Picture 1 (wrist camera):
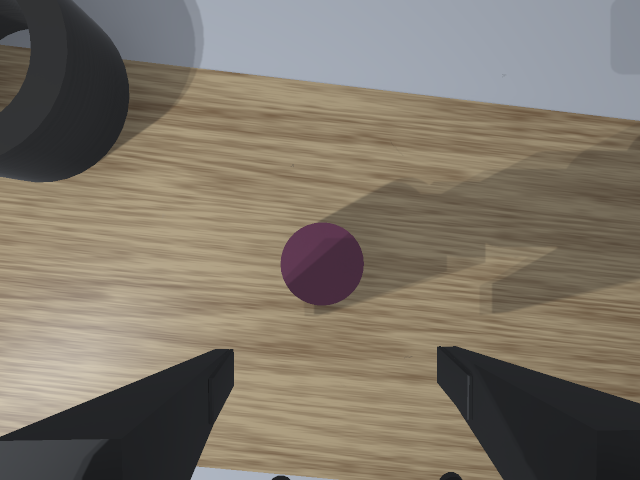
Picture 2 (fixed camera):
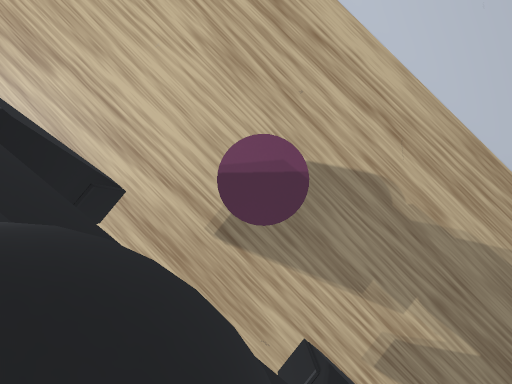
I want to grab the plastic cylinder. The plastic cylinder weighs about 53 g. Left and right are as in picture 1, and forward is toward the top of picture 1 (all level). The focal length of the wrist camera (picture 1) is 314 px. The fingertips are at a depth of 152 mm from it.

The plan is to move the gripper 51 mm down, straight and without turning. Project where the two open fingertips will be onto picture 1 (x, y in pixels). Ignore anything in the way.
(254, 332) and (406, 331)

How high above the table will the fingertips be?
-5 mm

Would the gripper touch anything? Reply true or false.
true
